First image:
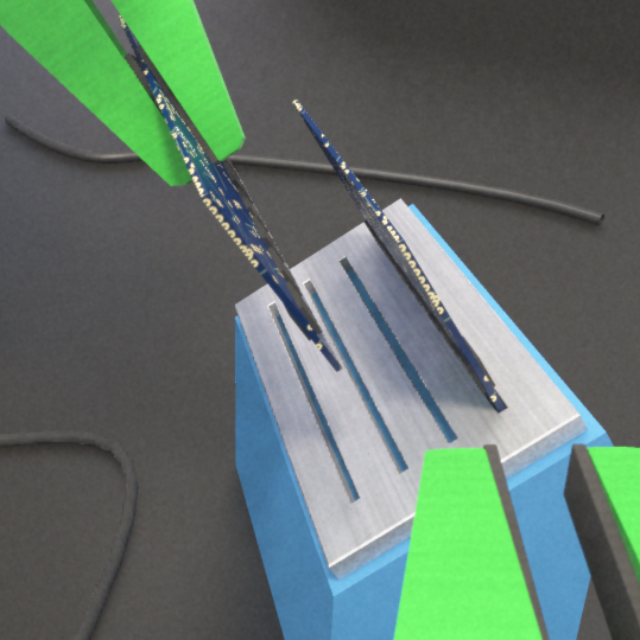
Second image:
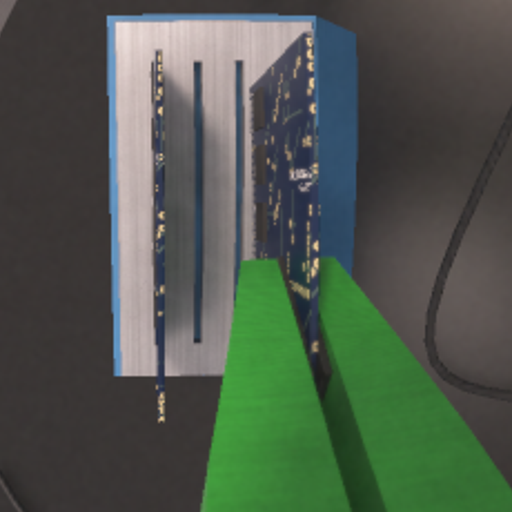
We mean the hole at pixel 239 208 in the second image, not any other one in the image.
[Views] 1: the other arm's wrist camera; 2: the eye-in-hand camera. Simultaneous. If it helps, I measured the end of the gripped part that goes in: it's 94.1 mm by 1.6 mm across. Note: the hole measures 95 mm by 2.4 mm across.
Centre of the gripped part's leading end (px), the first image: (279, 256)
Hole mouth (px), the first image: (347, 361)
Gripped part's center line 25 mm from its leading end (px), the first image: (231, 192)
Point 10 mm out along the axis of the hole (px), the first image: (330, 336)
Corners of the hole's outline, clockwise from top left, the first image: (304, 285), (310, 281), (406, 463), (397, 468)
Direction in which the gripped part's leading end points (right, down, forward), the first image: [0.47, 0.61, 0.64]
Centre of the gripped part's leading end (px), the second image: (255, 260)
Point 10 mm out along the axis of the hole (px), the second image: (244, 213)
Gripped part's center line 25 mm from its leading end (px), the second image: (274, 270)
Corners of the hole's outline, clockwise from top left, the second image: (235, 66), (243, 66), (239, 339), (232, 339)
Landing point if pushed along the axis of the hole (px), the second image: (237, 232)
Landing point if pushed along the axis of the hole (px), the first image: (341, 344)
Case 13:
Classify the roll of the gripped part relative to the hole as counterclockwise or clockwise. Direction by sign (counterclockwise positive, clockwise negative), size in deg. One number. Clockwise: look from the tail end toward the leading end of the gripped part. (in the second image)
0
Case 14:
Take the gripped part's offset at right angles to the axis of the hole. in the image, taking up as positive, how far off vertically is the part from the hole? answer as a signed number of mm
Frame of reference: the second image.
-8.2 mm
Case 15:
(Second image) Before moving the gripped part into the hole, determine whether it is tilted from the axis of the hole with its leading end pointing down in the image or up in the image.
Down
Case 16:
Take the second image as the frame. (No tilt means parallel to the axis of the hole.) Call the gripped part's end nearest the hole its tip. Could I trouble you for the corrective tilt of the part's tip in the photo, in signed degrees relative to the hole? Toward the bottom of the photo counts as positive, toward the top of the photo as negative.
-9°
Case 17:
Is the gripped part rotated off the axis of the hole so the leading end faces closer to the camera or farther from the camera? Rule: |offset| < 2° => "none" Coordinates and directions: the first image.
Farther
